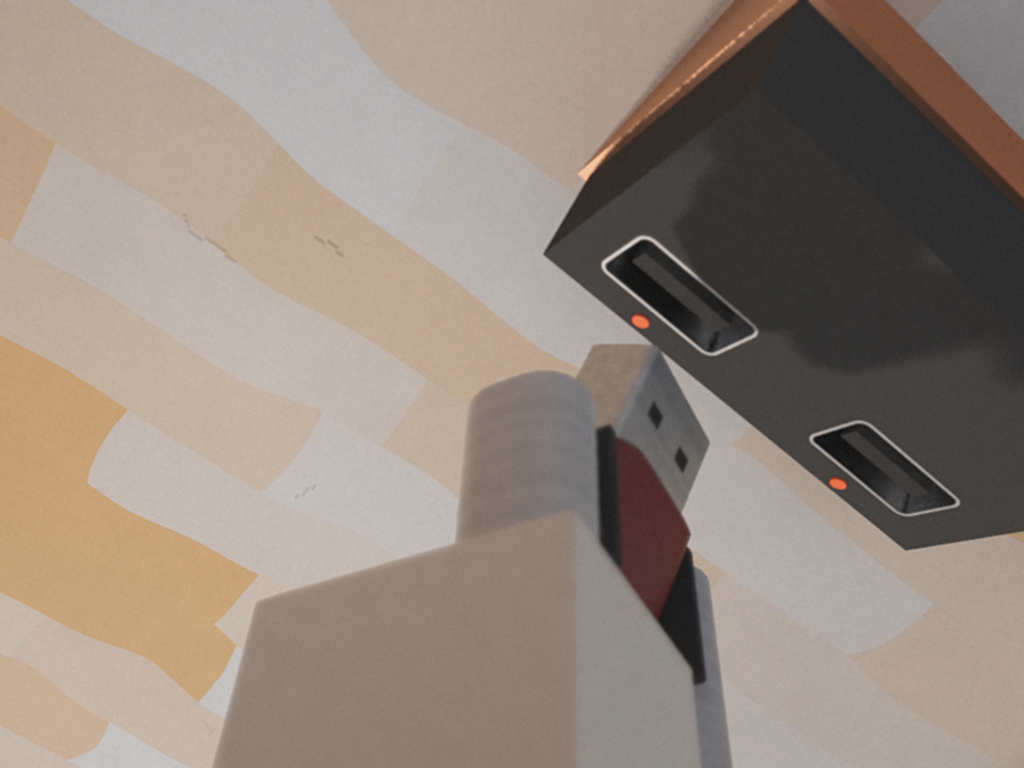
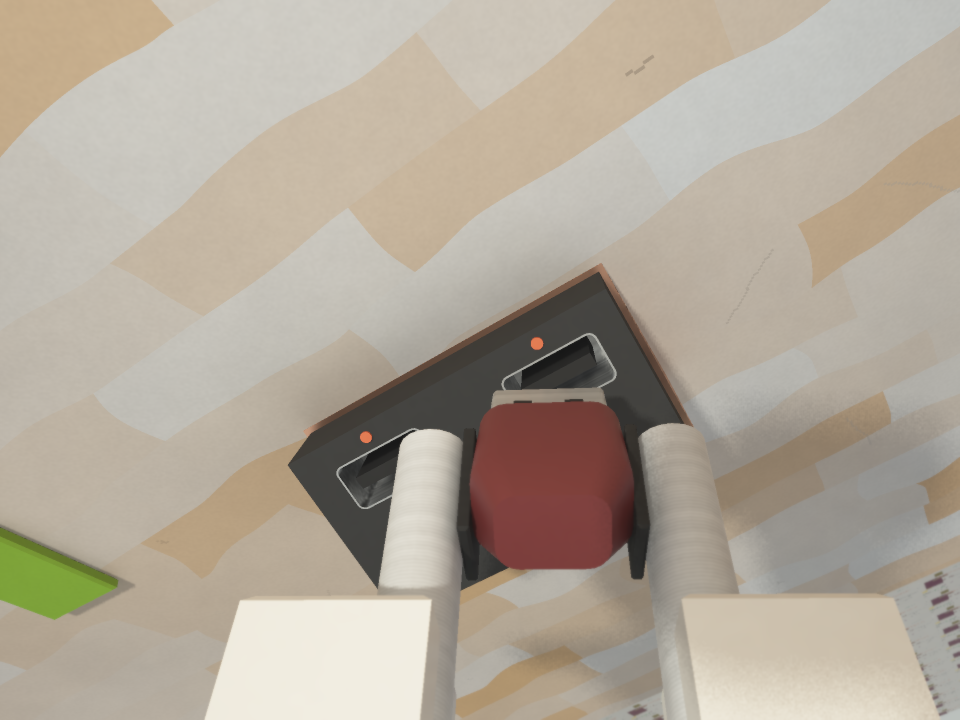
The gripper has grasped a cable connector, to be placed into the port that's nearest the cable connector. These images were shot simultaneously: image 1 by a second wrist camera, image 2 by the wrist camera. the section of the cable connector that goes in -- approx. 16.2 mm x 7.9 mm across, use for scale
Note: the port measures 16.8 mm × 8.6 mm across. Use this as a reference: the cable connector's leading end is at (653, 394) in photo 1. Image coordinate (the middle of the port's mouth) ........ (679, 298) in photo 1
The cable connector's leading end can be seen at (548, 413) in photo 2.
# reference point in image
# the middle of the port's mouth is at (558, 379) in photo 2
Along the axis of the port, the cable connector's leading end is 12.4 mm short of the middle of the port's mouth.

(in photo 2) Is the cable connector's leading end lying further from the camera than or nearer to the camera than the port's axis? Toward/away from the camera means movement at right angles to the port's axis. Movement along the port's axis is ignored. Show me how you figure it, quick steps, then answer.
Photo 2: tip at (548, 413), port at (558, 379)
Photo 1: tip at (653, 394), port at (679, 298)
Let g be the gap along the axis, d the offset away from photo 2's camera, and s the offset to the right in photo 2
s ≈ -1.8 mm
In photo 2 it looks 5.0 mm out along the axis: 0.33 g + 0.94 d + 0.02 s = 5.0
In photo 1 it looks 10.2 mm out along the axis: 0.78 g - 0.39 d - 0.48 s = 10.2
Solving: g = 12.5 mm, d = 1.0 mm
Answer: further
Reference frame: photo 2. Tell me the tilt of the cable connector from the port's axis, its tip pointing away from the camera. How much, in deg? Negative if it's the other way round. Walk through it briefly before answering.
If it were straight, the cable connector would be seen about 22° from end-on
It's seen about 22° from end-on
Its back end leans 22 - 22 = 0°
Answer: 0
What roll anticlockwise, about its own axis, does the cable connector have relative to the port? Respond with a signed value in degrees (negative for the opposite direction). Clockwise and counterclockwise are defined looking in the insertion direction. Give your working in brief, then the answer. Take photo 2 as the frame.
Across its tip, its midline runs from (494, 414) to (603, 412)
Matched to the port, that would run from (501, 438) to (597, 388)
So it's rolled about 28° clockwise
Answer: -28
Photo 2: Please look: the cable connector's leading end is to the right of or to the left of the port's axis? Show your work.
Tip at (548, 413), port at (558, 379)
Gap along the axis ≈ 12.4 mm
Pushed straight in, it lands at (547, 385)
Its miss has a component of 11.2 px to the left
Scale that way ≈ 6.14 px/mm
Offset = 11.2 / 6.14 = 1.8 mm
Answer: left
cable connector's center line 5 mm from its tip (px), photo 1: (636, 431)
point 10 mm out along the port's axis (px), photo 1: (646, 366)
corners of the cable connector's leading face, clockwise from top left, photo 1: (590, 342), (657, 342), (713, 444), (649, 439)
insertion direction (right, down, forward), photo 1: [0.43, -0.76, 0.49]
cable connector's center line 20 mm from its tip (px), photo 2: (550, 476)
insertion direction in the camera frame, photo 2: [0.07, -0.31, 0.95]
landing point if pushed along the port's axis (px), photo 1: (692, 309)
